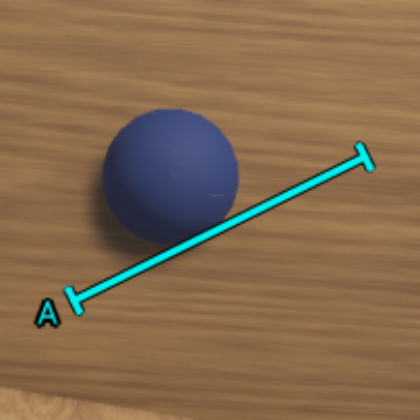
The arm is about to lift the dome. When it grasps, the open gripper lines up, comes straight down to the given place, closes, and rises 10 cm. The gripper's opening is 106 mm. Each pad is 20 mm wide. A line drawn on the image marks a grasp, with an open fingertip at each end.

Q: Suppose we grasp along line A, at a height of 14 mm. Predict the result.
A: It slips out as the fingers close.
